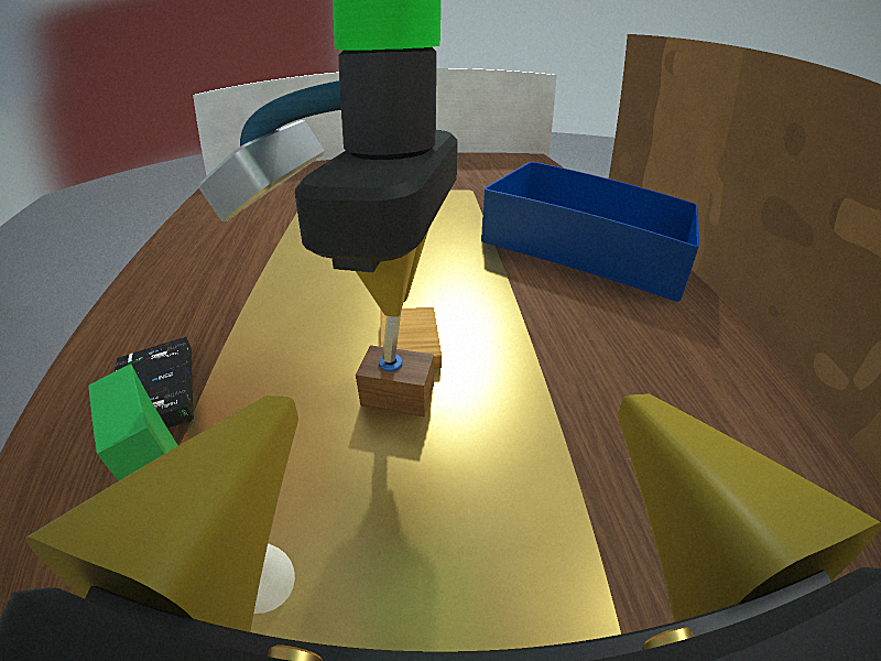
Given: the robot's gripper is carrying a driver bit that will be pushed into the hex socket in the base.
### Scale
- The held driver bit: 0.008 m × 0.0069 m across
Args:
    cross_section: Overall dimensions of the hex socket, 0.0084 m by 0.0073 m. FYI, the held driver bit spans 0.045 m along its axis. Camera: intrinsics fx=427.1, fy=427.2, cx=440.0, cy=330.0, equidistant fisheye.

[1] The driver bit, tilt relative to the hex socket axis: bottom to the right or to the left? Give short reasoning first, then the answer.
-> Bottom at (388, 359)
20 mm back along its center line: (391, 330)
If it were straight, that would be at (386, 332)
The difference has a component of 5.6 px to the right
At about 1.78 px/mm, that's 5.6 / 1.78 = 3.1 mm
Its tail end leans asin(3.1 / 20) = 9° that way, so its bottom points to the left
Final answer: left
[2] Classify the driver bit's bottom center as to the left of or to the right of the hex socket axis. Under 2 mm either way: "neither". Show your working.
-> Bottom at (388, 359), hex socket at (390, 360)
Gap along the axis ≈ 2.1 mm
Pushed straight in, it lands at (388, 362)
Its miss has a component of 1.7 px to the left
Scale that way ≈ 1.68 px/mm
Offset = 1.7 / 1.68 = 1.0 mm
Final answer: neither
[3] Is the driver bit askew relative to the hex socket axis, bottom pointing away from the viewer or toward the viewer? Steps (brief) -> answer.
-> Bottom at (388, 359)
20 mm back along its center line: (391, 330)
If it were straight, that would be at (386, 332)
The difference has a component of 1.8 px away from the viewer
At about 1.08 px/mm, that's 1.8 / 1.08 = 1.7 mm
Its tail end leans asin(1.7 / 20) = 5° that way, so its bottom points toward the viewer
Final answer: toward
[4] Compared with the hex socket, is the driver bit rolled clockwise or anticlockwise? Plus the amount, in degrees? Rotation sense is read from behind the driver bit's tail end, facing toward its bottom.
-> Hard to tell from this view: somewhere between 25° clockwise and 5° anticlockwise. A closer look or another angle would help.
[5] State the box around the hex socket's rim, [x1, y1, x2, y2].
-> [383, 356, 397, 365]
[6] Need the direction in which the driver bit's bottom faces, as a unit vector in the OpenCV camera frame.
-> [-0.16, 0.84, 0.52]
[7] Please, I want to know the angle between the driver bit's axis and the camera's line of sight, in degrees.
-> 54°
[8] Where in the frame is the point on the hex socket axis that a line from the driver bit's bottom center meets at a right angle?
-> (390, 358)
